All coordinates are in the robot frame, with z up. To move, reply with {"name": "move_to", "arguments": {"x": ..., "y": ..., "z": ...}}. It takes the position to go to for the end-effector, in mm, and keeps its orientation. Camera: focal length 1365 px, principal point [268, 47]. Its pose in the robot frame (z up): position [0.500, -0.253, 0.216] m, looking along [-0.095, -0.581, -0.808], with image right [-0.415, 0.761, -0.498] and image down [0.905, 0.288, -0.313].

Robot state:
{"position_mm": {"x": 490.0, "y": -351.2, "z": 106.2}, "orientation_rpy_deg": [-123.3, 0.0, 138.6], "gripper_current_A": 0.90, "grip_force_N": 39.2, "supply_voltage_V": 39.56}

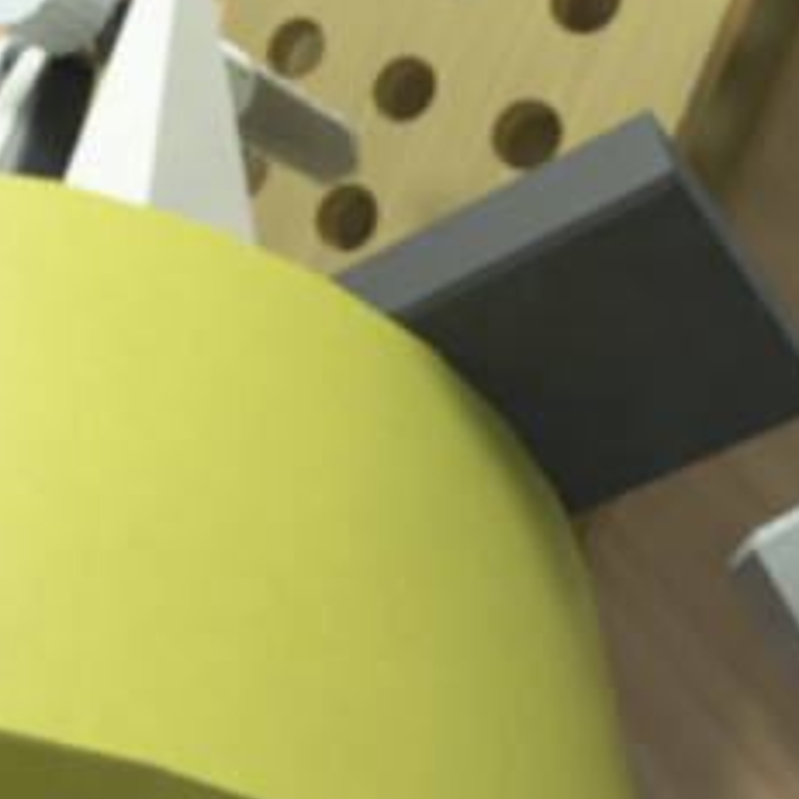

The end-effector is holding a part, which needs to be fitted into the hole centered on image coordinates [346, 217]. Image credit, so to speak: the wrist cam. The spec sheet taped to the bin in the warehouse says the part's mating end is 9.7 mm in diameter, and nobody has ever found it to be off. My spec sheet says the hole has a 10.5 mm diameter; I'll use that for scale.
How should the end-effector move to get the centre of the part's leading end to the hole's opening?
{"name": "move_to", "arguments": {"x": 496.7, "y": -355.2, "z": 96.2}}
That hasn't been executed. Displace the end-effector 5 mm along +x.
{"name": "move_to", "arguments": {"x": 495.0, "y": -351.2, "z": 106.2}}
